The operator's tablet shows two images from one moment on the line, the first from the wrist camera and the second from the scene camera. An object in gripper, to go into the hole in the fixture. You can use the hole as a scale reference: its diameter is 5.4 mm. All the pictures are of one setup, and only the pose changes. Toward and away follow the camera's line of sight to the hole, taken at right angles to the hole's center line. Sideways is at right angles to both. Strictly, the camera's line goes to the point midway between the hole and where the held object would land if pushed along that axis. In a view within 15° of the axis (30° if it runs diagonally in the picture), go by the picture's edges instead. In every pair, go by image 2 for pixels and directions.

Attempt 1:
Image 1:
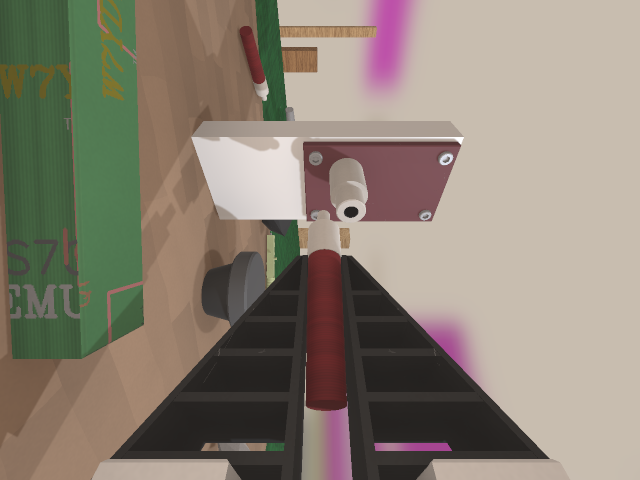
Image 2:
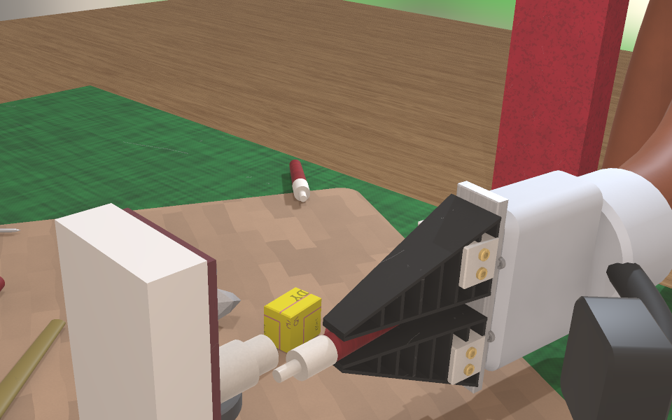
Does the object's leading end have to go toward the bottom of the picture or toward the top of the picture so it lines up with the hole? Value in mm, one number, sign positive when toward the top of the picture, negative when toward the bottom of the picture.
9

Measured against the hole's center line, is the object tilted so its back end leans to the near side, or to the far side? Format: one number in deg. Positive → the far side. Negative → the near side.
0
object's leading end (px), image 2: [276, 376]

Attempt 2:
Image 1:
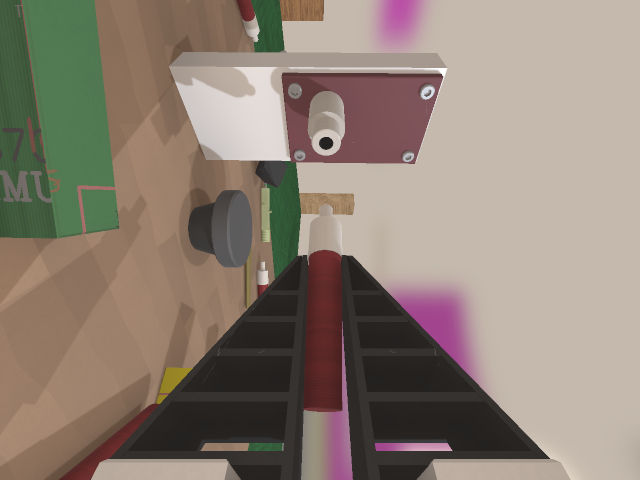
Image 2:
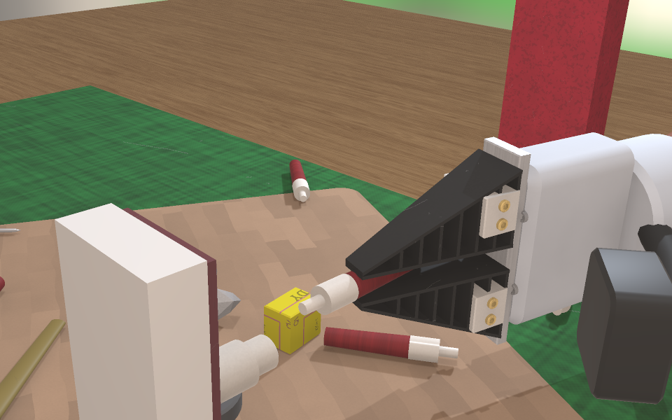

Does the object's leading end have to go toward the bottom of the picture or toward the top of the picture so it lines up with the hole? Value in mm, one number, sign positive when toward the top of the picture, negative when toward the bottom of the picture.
-8

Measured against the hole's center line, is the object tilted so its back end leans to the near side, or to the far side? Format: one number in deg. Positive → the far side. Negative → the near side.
0
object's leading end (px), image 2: [302, 309]

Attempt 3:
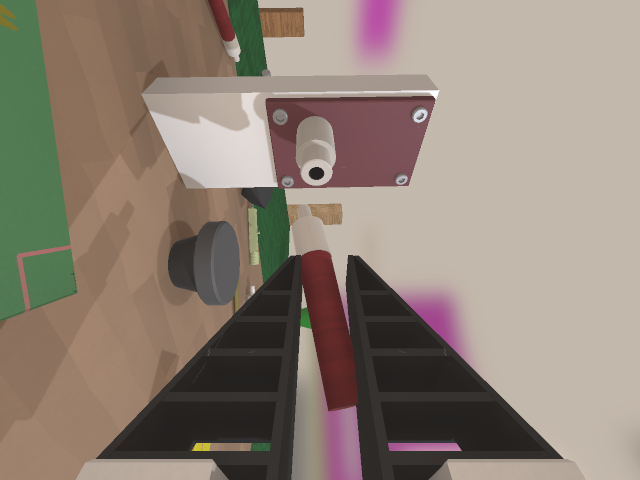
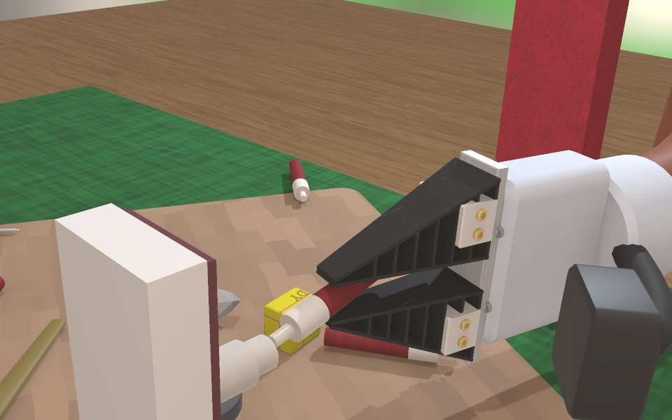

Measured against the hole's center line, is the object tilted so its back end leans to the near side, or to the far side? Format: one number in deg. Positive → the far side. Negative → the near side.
-4
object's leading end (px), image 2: [272, 342]

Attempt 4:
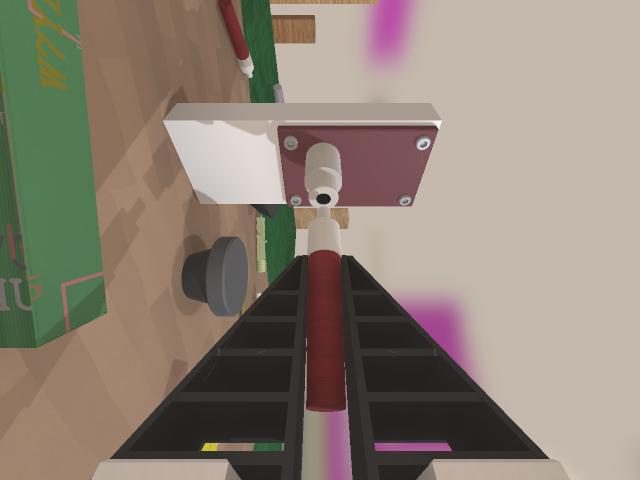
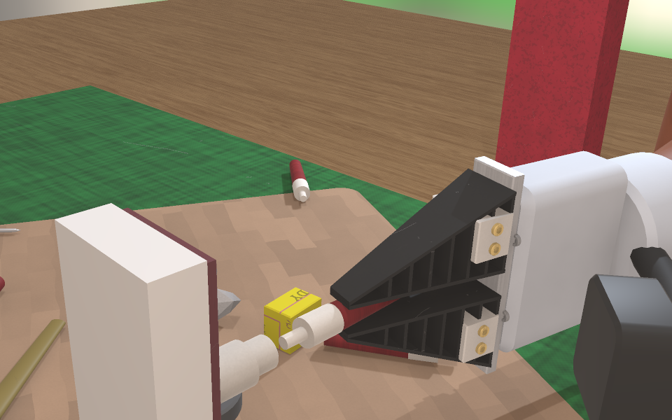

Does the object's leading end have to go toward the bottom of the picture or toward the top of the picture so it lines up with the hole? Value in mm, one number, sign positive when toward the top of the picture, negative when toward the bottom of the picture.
0

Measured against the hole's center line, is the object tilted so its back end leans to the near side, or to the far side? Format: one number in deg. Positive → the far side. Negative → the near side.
0
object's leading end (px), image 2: [283, 343]

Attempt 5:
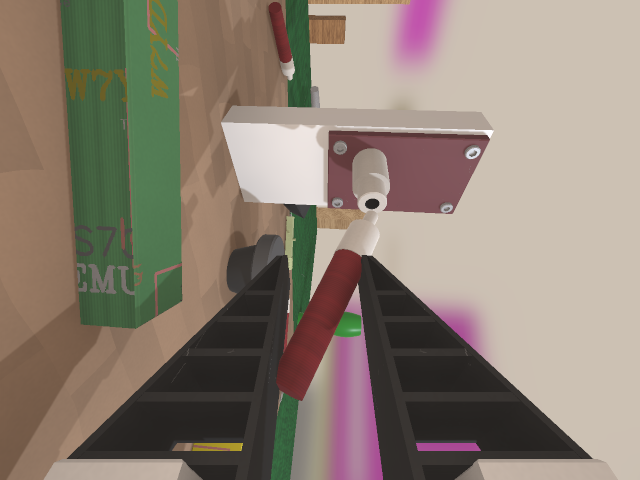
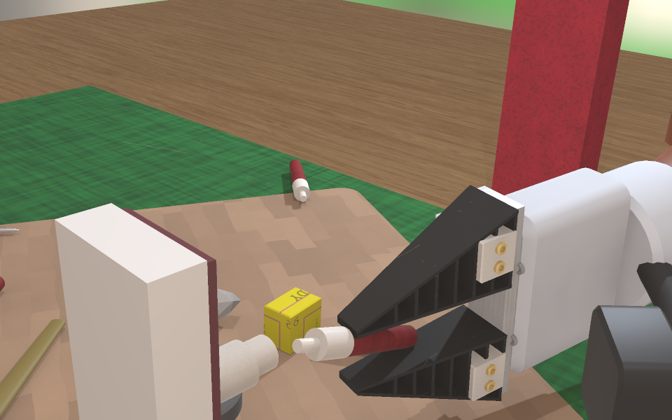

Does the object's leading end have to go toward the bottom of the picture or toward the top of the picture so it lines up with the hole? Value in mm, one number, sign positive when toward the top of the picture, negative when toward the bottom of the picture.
3

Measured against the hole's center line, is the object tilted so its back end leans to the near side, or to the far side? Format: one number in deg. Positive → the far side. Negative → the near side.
14
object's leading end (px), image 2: [297, 346]

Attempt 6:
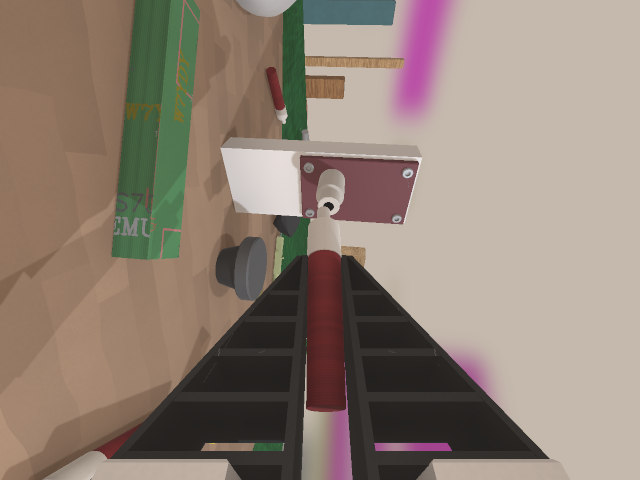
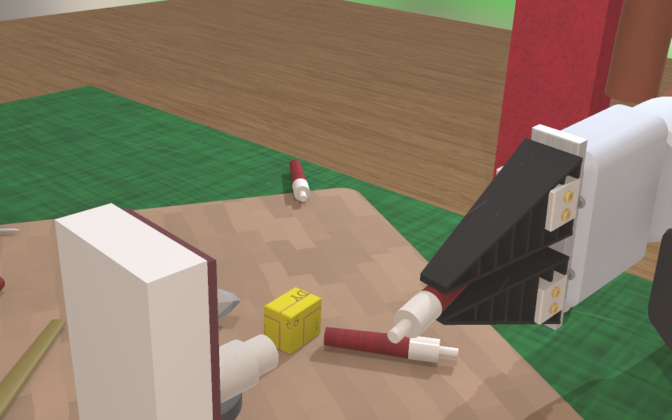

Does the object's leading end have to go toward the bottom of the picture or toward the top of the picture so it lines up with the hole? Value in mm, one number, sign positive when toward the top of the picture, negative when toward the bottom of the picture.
15

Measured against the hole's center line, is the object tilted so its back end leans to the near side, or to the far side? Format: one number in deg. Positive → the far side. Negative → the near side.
2
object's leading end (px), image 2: [393, 337]
